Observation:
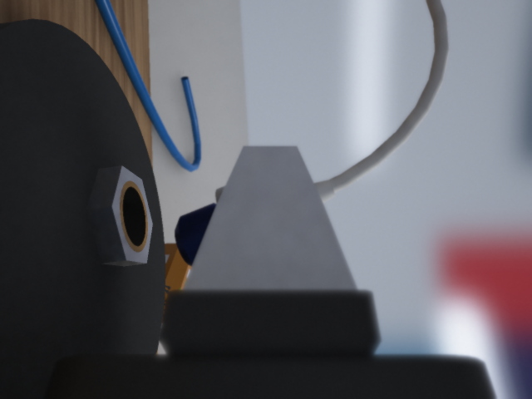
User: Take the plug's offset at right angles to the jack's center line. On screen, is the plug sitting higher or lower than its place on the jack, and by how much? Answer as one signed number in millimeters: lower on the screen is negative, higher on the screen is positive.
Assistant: -9.6 mm
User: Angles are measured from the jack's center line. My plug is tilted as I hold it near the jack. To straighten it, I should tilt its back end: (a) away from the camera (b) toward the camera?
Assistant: a
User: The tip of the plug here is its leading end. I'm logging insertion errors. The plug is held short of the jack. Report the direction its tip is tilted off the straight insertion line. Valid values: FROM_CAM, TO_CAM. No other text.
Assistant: FROM_CAM
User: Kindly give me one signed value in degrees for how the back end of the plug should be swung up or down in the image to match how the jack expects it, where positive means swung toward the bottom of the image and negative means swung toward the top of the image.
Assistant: +14°
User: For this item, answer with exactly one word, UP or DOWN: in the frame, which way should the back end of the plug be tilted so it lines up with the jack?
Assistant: DOWN
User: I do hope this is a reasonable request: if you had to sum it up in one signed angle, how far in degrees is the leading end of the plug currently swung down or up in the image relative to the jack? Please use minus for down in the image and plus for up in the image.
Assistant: -14°
